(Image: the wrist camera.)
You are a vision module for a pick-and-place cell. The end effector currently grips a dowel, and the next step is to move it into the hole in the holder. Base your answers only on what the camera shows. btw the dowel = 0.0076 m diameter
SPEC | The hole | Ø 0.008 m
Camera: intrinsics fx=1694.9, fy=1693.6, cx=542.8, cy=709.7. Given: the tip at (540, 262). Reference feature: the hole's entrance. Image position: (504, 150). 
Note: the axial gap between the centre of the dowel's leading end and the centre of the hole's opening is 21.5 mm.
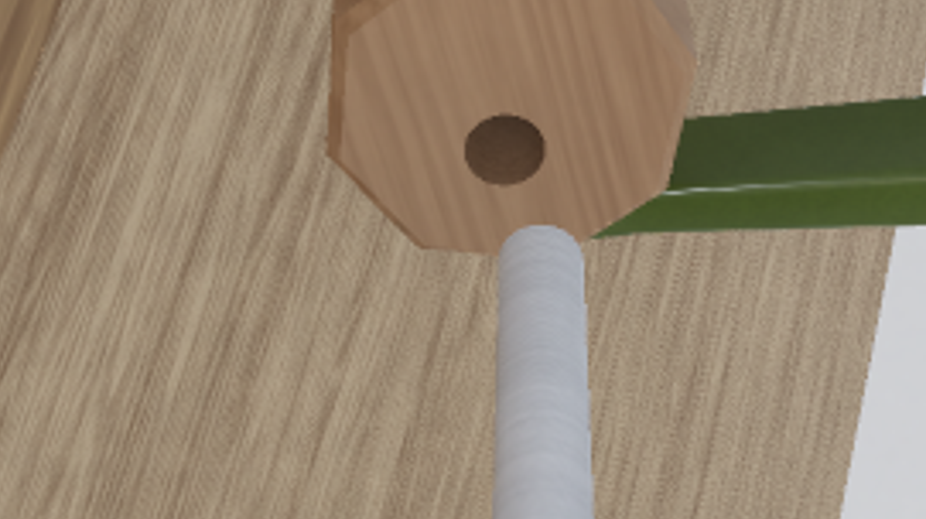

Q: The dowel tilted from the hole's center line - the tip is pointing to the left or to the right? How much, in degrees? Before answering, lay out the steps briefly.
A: Tip at (540, 262)
30 mm back along its center line: (542, 479)
If it were straight, that would be at (560, 506)
The difference has a component of 16.4 px to the left
At about 12.96 px/mm, that's 16.4 / 12.96 = 1.3 mm
Its back end leans asin(1.3 / 30) = 2° that way, so its tip points to the right
So: 2° right
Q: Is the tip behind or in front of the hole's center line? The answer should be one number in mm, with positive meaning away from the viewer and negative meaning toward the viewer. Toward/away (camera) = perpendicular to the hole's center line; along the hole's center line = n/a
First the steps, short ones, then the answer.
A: Tip at (540, 262), hole at (504, 150)
Gap along the axis ≈ 21.5 mm
Pushed straight in, it lands at (528, 121)
Its miss has a component of 27.3 px toward the viewer
Scale that way ≈ 9.03 px/mm
Offset = 27.3 / 9.03 = 3.0 mm
So: -3.0
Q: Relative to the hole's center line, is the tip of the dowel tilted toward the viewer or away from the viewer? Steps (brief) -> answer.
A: If it were straight, the dowel would be seen about 38° from end-on
It's seen about 32° from end-on
Its back end leans 38 - 32 = 6° toward the viewer, so its tip points away from the viewer
So: Away
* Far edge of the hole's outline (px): (507, 185)
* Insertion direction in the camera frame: [-0.05, -0.79, 0.61]
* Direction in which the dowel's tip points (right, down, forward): [-0.01, -0.73, 0.68]
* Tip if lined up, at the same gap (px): (514, 292)
